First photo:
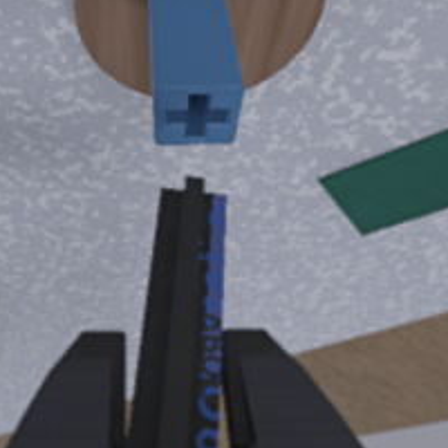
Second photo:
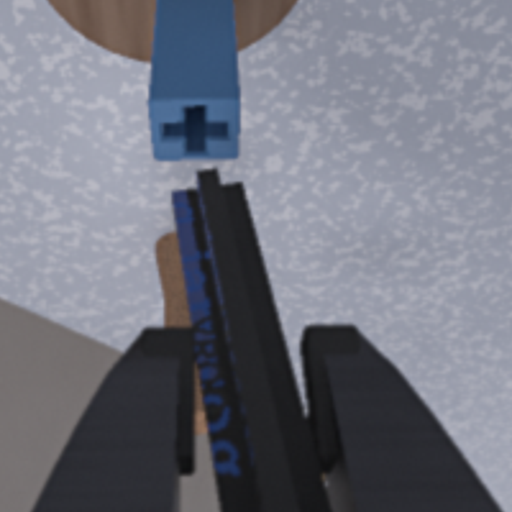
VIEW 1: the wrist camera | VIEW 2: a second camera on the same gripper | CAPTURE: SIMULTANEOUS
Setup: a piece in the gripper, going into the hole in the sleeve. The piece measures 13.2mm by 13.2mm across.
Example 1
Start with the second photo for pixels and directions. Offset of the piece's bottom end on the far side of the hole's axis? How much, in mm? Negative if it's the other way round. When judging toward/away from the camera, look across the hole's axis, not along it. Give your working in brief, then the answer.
The second photo: tip at (207, 192), hole at (195, 131)
The first photo: tip at (193, 196), hole at (197, 118)
Let g be the gap along the axis, d the offset away from the second photo's camera, and s the offset to the right in the second photo
s ≈ 2.3 mm
In the second photo it looks 11.2 mm out along the axis: 0.72 g + 0.7 d - 0.01 s = 11.2
In the first photo it looks 15.5 mm out along the axis: 0.73 g - 0.67 d - 0.12 s = 15.5
Solving: g = 18.7 mm, d = -3.2 mm
So: -3.2

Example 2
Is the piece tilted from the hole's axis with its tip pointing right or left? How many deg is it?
Left, 9°
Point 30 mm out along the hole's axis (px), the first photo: (211, 237)
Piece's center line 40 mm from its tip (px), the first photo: (174, 410)
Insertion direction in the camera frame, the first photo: [-0.01, -0.75, 0.66]
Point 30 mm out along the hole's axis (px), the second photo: (194, 255)
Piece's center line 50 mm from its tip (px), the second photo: (273, 505)
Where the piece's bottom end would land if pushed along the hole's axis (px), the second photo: (206, 121)
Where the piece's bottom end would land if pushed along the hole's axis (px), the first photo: (186, 128)

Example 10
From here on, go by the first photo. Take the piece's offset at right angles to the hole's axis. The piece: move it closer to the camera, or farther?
Closer

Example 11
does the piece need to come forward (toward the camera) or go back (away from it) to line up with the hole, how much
forward, 2.7 mm
